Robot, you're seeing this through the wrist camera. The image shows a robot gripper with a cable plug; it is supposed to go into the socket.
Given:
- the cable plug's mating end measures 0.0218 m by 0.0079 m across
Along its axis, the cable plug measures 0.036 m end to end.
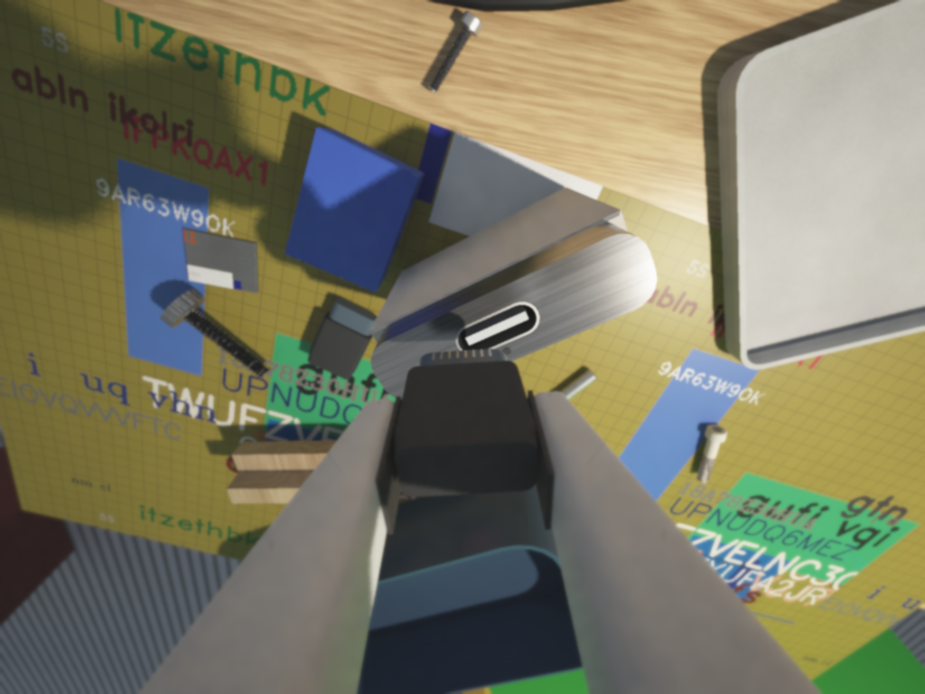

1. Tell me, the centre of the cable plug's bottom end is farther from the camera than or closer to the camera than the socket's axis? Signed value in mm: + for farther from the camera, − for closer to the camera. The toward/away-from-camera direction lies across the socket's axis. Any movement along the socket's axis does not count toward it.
2.7

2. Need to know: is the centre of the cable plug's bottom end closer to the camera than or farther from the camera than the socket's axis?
Farther

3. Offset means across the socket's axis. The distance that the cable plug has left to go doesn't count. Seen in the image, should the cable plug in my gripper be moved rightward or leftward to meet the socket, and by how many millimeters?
Rightward, 9.1 mm

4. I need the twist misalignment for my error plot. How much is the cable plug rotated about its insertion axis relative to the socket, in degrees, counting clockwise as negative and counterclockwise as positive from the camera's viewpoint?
-23°

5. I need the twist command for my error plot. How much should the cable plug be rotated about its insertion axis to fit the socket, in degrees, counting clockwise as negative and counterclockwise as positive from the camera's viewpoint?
23°

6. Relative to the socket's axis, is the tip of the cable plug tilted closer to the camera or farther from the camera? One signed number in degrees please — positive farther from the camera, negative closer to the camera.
1

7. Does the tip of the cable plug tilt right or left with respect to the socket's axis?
Left

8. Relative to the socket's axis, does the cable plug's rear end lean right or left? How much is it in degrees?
2° right
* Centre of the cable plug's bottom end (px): [462, 364]
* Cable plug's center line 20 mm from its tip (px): [464, 413]
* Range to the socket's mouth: 10.7 cm
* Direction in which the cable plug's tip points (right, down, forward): [0.00, -0.43, 0.90]

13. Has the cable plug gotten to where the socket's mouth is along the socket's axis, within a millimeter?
No
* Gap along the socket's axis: 13.4 mm
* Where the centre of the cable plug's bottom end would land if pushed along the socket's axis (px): [463, 340]
